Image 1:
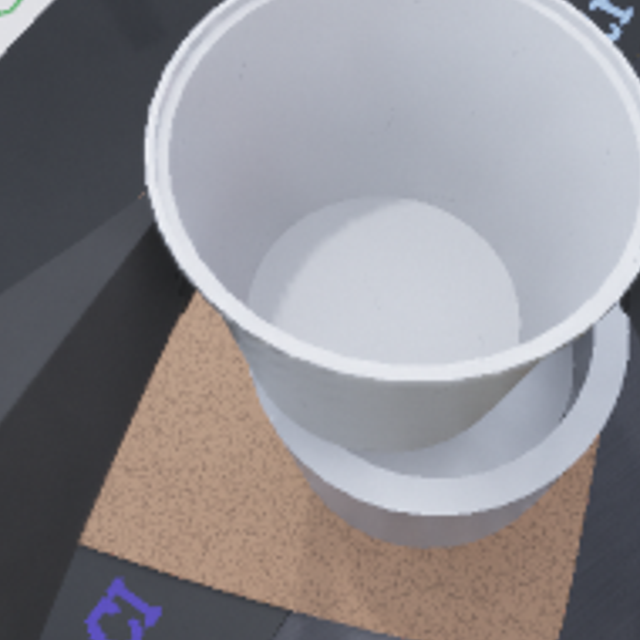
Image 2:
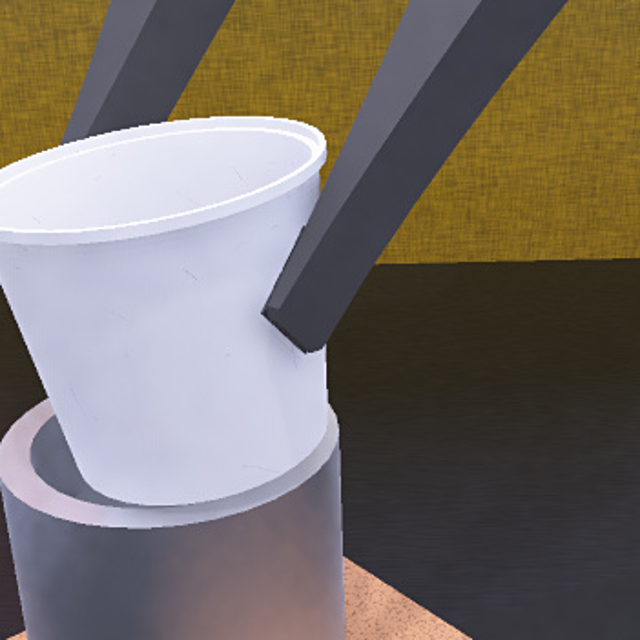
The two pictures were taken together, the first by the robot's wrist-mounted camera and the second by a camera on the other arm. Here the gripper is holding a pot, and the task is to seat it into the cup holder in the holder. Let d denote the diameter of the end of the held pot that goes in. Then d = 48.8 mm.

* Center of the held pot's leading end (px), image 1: (384, 315)
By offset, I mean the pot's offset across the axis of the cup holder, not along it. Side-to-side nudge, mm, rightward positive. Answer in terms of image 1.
9 mm
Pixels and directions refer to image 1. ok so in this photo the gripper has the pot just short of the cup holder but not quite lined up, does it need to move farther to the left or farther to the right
farther to the right
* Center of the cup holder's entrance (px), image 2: (170, 434)
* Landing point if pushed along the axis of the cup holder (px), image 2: (204, 447)
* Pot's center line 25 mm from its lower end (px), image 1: (393, 246)
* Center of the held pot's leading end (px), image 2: (203, 435)
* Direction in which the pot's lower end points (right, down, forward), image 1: [-0.08, 0.55, 0.83]
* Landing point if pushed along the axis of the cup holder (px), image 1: (384, 321)
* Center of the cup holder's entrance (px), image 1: (438, 322)
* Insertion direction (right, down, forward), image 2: [0.03, 0.91, 0.41]
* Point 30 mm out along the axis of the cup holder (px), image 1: (445, 253)
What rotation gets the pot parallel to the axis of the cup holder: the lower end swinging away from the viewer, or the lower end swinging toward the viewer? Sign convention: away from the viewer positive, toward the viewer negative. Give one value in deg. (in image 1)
4
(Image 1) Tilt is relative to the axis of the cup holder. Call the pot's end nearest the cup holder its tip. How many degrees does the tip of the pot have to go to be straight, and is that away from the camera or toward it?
4°, away from the camera
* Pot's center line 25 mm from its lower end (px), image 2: (178, 319)
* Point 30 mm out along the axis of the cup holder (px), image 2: (156, 295)
